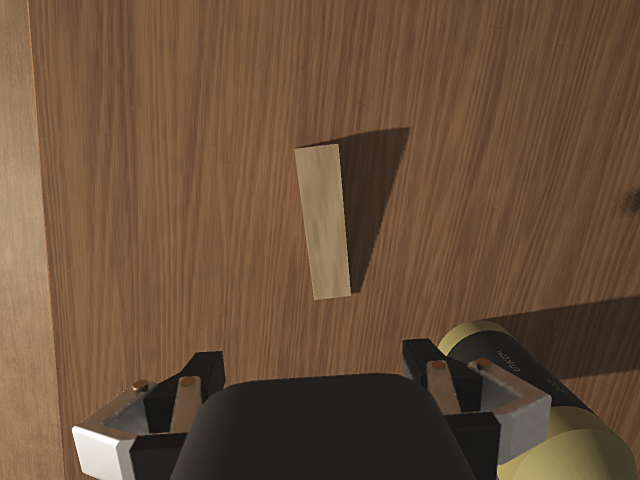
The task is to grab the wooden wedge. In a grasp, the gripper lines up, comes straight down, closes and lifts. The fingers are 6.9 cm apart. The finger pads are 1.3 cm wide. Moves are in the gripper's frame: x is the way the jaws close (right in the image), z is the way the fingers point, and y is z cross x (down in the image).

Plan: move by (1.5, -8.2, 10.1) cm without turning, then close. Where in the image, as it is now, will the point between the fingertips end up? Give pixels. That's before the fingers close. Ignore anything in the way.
(327, 139)

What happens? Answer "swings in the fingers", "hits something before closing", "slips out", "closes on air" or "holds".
holds
